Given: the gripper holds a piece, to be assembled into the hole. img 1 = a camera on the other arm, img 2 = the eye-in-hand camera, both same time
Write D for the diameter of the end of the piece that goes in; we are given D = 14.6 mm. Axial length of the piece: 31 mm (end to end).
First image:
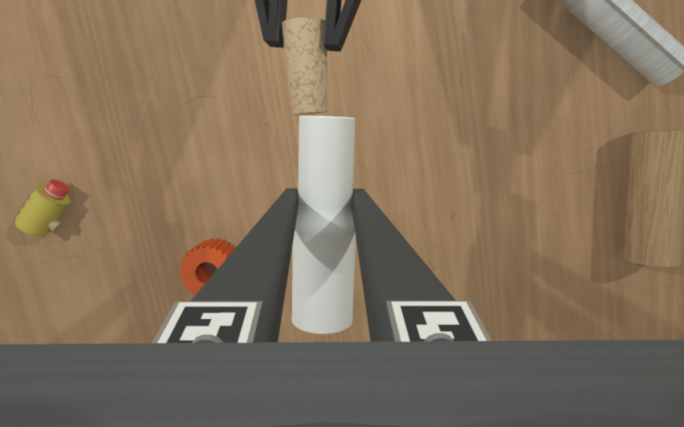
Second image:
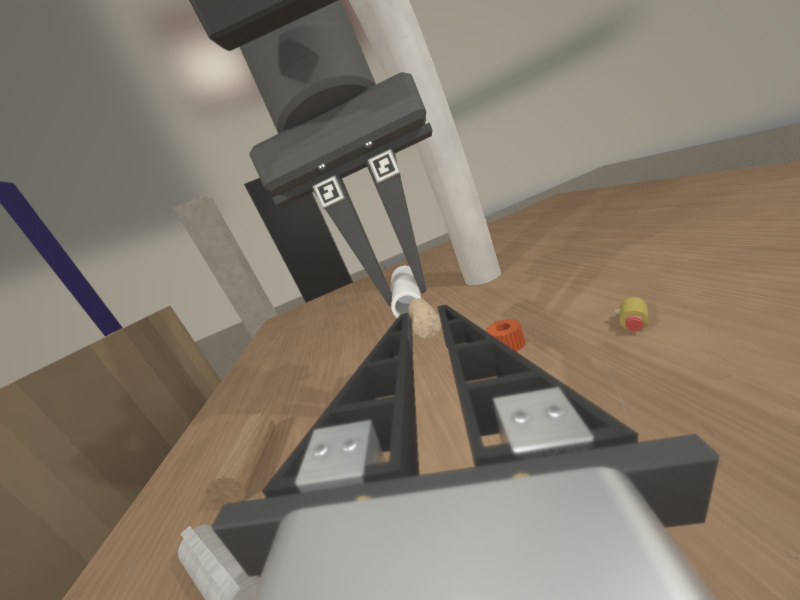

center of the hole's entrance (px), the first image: (327, 116)
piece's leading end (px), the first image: (310, 113)
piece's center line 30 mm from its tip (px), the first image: (303, 25)
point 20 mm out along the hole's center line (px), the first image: (328, 58)
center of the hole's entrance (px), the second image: (407, 307)
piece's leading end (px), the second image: (418, 307)
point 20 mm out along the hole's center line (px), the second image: (408, 318)
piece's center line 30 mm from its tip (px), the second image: (426, 323)
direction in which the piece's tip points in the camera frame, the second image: [-0.09, -0.26, 0.96]
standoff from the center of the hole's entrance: 1.2 mm
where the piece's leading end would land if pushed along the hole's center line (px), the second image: (418, 307)
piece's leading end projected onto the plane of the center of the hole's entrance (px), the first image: (310, 116)

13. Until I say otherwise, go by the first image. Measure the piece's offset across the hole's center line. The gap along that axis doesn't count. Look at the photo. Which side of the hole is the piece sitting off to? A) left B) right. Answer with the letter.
A

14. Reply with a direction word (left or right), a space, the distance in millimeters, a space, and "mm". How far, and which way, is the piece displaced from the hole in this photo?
left 6.2 mm

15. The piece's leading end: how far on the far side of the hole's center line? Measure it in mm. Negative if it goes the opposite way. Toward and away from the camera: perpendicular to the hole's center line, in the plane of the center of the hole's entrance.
2.9

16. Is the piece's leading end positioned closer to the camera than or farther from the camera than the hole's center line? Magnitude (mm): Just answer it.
farther, 2.9 mm
